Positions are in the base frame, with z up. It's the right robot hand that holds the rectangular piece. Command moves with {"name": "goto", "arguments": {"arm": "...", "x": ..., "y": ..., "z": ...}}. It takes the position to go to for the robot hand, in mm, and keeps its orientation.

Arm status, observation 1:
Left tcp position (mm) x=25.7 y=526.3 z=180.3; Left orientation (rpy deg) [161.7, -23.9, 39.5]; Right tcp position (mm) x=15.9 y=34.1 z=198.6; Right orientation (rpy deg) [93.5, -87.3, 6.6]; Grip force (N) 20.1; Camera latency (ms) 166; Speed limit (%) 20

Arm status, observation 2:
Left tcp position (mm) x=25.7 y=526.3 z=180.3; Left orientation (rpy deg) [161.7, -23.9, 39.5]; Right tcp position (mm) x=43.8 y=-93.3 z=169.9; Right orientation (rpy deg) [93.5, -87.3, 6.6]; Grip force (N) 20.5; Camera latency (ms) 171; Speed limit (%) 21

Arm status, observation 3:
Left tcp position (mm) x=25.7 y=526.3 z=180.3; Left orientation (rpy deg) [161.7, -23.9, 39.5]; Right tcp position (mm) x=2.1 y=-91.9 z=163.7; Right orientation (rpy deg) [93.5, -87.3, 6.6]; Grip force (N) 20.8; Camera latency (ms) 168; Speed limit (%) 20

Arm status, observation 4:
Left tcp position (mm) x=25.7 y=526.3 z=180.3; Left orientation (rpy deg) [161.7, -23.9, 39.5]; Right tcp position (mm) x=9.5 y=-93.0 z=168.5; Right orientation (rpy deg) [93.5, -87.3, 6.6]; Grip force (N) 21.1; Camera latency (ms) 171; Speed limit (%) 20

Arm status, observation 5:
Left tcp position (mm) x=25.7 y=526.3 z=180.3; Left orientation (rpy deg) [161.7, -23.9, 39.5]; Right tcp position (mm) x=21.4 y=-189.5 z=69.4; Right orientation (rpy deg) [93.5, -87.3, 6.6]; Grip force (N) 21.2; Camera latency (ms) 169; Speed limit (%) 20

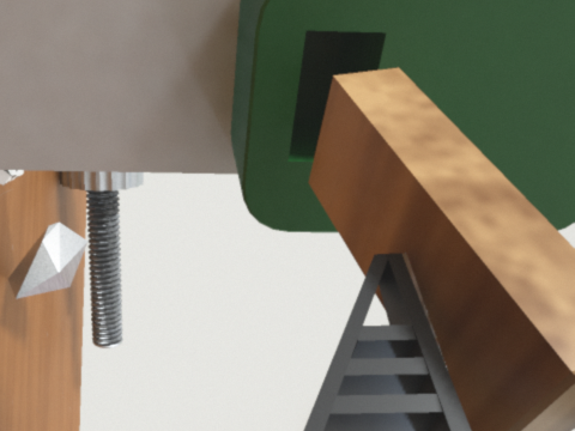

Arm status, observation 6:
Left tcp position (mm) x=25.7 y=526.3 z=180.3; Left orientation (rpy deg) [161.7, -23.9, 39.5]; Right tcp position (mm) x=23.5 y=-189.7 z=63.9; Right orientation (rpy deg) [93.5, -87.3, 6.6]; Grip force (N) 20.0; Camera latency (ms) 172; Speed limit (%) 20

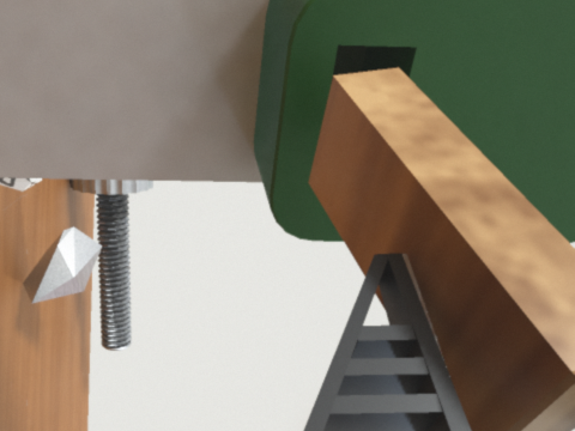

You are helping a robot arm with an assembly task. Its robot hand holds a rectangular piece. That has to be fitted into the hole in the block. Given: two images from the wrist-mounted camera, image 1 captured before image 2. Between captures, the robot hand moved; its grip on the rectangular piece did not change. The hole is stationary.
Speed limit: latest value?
20%
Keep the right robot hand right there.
{"name": "goto", "arguments": {"arm": "right", "x": 23.5, "y": -189.7, "z": 63.9}}
